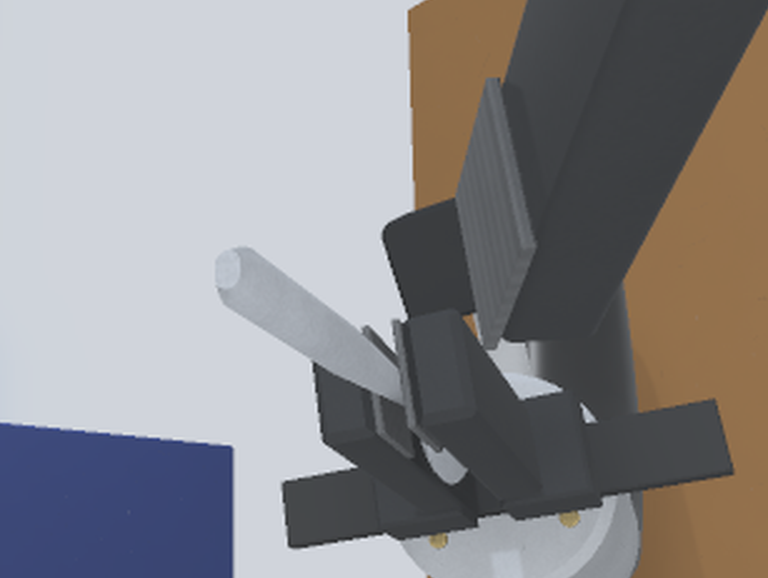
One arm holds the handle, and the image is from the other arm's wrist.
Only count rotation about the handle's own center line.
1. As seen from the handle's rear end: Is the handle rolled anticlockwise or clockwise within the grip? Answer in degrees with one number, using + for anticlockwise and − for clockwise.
8
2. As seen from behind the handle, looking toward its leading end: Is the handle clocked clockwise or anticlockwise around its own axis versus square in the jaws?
Anticlockwise
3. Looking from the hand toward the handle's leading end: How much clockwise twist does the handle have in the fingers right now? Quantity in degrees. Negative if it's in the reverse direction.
-8
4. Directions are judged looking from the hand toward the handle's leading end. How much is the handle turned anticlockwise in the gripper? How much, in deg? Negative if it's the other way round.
8
